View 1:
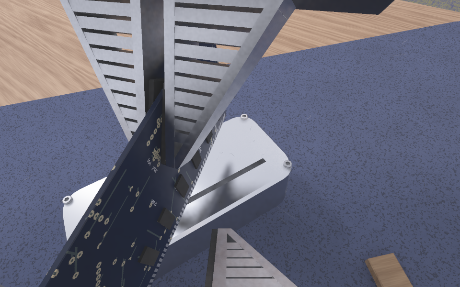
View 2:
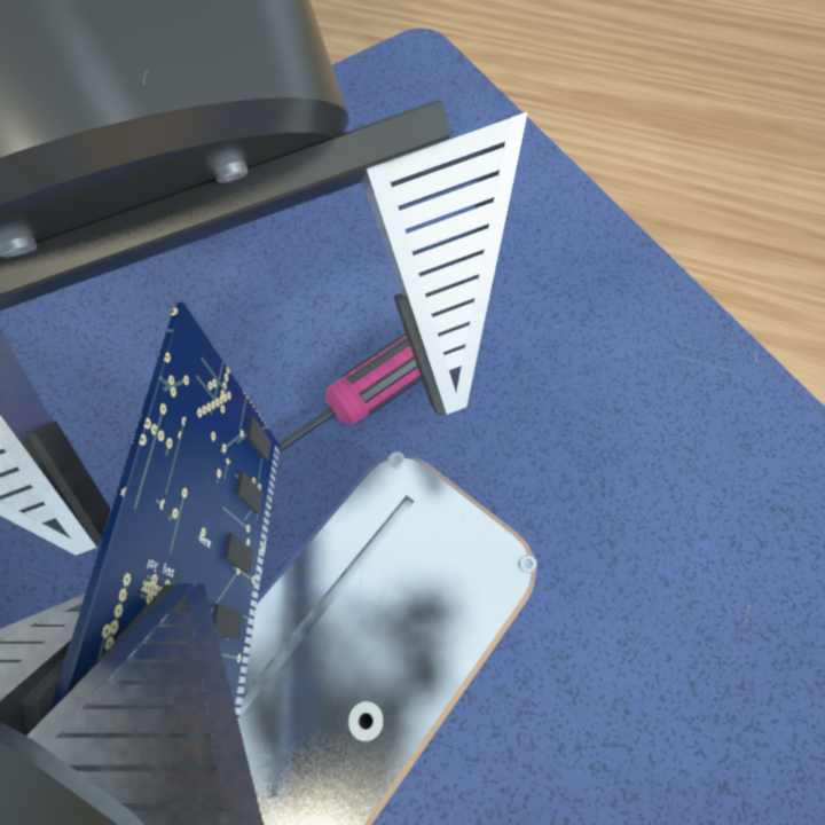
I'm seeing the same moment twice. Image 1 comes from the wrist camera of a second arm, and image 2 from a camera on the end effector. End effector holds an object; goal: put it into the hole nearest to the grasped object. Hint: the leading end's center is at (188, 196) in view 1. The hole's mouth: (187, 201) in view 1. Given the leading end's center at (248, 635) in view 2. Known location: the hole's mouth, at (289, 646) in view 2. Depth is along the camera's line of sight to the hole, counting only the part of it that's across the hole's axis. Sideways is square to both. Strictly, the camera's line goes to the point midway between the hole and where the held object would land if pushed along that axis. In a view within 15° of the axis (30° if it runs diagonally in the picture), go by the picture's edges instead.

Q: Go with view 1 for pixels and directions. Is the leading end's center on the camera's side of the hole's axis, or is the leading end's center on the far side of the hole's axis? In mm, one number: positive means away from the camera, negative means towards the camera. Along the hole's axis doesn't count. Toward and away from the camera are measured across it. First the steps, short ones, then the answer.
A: View 1: leading end at (188, 196), hole at (187, 201)
View 2: leading end at (248, 635), hole at (289, 646)
Let g be the gap along the axis, d the offset away from view 1's camera, and s the offset to the right in view 1
s ≈ 1.6 mm
In view 1 it looks 1.8 mm out along the axis: 0.49 g + 0.87 d - 0.01 s = 1.8
In view 2 it looks 8.3 mm out along the axis: 0.25 g - 0.47 d + 0.85 s = 8.3
Solving: g = 15.4 mm, d = -6.6 mm
Answer: -6.6
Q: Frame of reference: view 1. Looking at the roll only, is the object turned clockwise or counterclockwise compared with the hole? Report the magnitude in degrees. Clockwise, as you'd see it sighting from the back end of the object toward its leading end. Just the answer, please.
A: 39° counterclockwise
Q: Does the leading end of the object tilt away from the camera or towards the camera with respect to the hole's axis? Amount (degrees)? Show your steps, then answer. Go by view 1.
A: If it were straight, the object would be seen about 30° from end-on
It's seen about 22° from end-on
Its back end leans 30 - 22 = 8° towards the camera, so its leading end points away from the camera
Answer: 8° away
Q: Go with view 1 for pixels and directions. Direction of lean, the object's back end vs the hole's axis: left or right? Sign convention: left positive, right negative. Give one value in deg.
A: 5
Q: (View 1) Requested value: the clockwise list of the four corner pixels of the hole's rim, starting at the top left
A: (93, 248), (261, 158), (264, 162), (95, 254)
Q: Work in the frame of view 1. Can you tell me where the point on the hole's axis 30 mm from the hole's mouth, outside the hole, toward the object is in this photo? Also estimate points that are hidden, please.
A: (174, 170)
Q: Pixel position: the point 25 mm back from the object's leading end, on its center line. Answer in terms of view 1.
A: (175, 175)
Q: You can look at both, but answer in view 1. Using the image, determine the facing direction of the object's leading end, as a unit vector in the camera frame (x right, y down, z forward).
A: [0.07, 0.50, 0.86]
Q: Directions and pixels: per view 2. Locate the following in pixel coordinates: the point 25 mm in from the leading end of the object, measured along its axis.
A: (203, 621)
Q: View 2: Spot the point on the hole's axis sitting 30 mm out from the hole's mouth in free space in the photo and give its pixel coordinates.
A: (252, 658)
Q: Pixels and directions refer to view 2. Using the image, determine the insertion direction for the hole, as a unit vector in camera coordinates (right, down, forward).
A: [0.02, 0.35, 0.94]
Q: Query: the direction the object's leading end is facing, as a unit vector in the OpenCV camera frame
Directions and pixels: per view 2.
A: [0.07, 0.49, 0.87]
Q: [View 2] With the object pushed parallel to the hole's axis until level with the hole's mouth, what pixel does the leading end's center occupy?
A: (268, 632)
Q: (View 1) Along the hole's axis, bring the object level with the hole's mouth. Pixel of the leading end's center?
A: (194, 210)
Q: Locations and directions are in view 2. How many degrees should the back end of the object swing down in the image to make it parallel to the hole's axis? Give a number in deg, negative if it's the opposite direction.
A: 9
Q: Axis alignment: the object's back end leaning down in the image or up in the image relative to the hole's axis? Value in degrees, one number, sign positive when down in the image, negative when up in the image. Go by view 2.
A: -9
